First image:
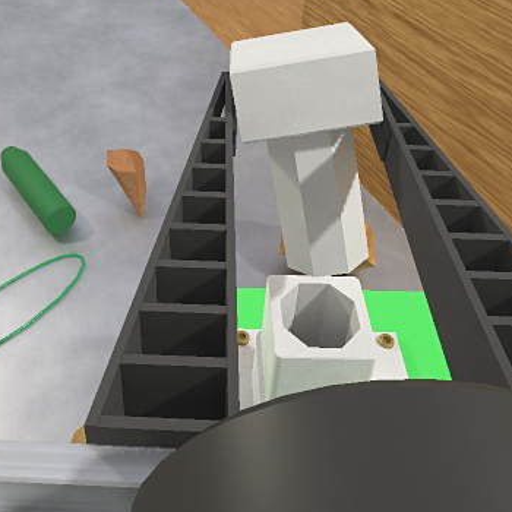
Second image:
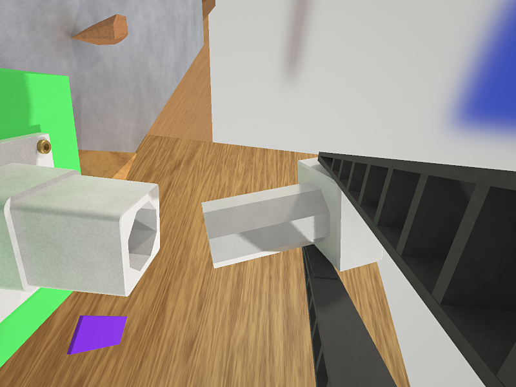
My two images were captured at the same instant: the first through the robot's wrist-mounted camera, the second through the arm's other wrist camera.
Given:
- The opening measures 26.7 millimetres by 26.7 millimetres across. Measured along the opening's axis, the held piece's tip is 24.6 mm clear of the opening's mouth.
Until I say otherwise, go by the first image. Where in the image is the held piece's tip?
(325, 253)

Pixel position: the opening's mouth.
(319, 313)

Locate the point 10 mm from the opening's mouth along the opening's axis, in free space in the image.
(323, 295)

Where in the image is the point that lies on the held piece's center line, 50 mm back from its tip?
(304, 113)

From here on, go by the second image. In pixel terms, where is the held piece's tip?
(207, 235)

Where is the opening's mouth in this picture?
(144, 235)

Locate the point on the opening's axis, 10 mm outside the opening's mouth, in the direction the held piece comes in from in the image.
(169, 238)

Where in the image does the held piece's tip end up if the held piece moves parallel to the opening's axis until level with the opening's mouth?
(149, 229)

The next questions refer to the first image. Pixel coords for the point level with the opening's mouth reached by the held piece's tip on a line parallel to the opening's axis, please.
(317, 300)

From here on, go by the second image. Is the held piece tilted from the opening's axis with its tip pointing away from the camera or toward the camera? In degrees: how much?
toward, 9°

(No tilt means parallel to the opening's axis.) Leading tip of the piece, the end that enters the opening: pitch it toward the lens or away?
Away

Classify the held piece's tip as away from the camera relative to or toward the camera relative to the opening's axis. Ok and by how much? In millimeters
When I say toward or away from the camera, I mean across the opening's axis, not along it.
away, 5 mm

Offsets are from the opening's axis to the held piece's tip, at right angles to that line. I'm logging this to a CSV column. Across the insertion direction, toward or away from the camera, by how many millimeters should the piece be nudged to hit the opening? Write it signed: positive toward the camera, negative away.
5

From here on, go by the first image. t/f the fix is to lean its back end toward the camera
true

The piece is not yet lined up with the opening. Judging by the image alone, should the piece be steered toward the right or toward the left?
Toward the right

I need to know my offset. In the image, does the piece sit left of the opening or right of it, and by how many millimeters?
Left of it, 2 mm

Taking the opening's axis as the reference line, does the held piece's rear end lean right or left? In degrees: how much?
left, 16°

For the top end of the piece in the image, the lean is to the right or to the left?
left
